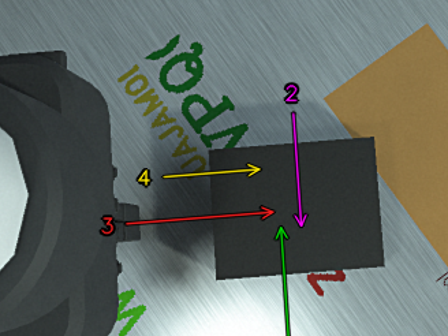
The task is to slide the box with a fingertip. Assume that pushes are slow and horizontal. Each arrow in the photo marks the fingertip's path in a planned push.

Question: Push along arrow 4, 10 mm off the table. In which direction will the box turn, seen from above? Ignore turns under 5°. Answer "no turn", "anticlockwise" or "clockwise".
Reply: clockwise
